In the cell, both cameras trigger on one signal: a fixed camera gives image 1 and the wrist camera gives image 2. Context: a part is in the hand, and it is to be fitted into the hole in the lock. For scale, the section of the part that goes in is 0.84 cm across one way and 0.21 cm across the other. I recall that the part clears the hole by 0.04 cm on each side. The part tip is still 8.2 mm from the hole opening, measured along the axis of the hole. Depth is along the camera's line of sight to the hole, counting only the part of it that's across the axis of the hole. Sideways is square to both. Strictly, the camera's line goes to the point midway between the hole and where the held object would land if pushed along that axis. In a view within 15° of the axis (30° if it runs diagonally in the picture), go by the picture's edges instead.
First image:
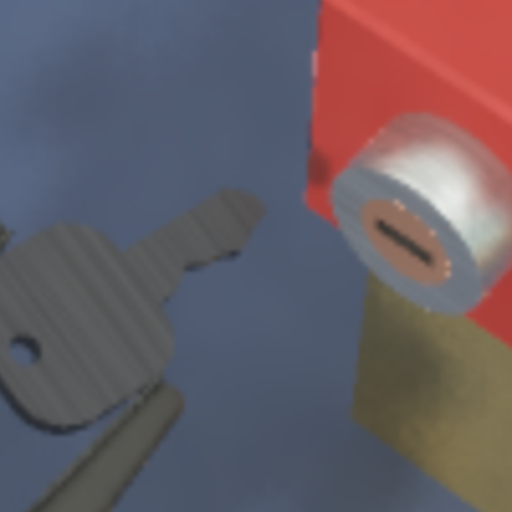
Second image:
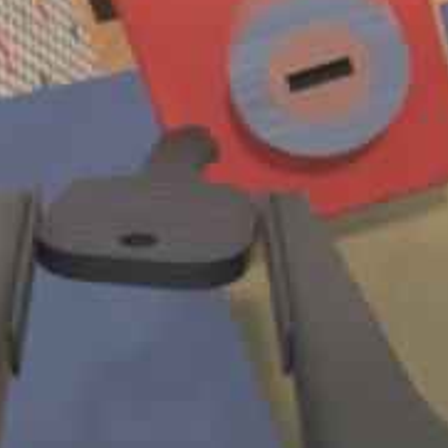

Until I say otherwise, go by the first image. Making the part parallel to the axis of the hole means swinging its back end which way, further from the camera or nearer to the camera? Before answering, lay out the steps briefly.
If it were straight, the part would be seen about 64° from end-on
It's seen about 59° from end-on
Its back end leans 64 - 59 = 5° nearer to the camera, so its tip points further from the camera
Answer: further
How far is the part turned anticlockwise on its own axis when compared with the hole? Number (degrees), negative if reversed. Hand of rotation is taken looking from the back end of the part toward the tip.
-19
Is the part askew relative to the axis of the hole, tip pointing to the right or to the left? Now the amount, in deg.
11 degrees right
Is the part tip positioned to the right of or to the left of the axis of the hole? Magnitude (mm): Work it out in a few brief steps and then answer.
Tip at (259, 205), hole at (405, 242)
Gap along the axis ≈ 8.2 mm
Pushed straight in, it lands at (298, 166)
Its miss has a component of 129.2 px to the left
Scale that way ≈ 7.74 px/mm
Offset = 129.2 / 7.74 = 16.7 mm
Answer: 16.7 mm left
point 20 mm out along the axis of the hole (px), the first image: (307, 344)
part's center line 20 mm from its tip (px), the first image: (142, 279)
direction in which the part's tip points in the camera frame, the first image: [0.72, -0.51, 0.47]
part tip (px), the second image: (197, 133)
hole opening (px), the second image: (319, 74)
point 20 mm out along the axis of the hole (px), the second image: (337, 136)
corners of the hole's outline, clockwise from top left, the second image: (284, 75), (349, 55), (354, 74), (290, 93)
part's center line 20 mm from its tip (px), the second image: (170, 187)
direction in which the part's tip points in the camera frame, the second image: [0.19, -0.29, 0.94]
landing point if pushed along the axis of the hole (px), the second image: (195, 108)
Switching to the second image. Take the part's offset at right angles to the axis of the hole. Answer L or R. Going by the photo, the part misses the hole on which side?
L
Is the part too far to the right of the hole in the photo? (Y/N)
N
